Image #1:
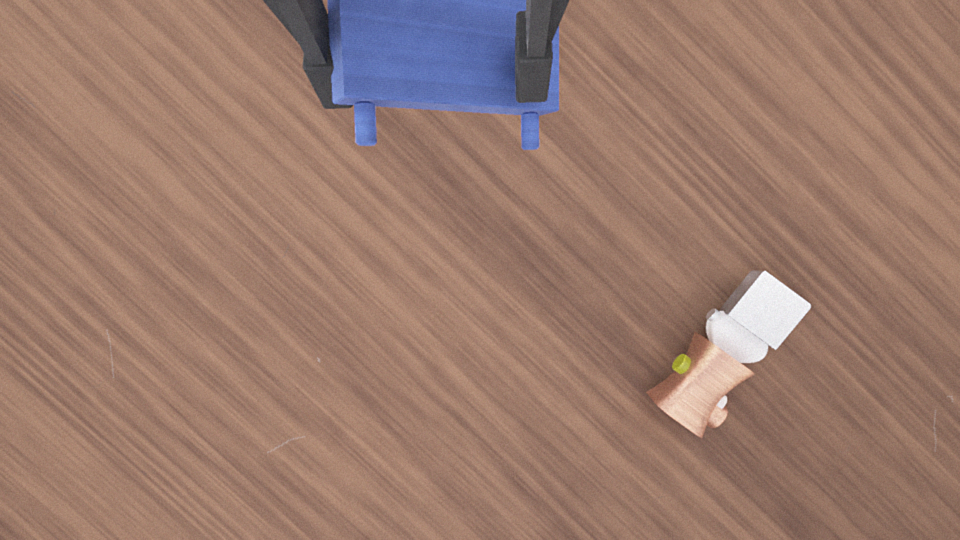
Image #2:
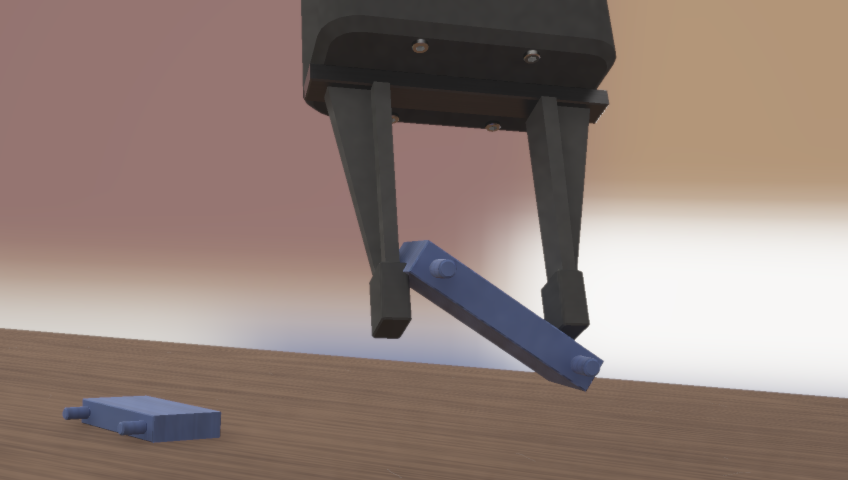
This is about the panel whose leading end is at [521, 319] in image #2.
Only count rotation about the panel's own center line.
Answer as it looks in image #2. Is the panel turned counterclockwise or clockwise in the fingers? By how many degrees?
31.0 deg clockwise
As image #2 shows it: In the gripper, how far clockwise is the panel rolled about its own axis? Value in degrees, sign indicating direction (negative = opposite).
31.0
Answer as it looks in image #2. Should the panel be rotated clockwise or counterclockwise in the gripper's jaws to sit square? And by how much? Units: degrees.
31.0 deg counterclockwise
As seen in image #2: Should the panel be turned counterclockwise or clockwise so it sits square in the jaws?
counterclockwise
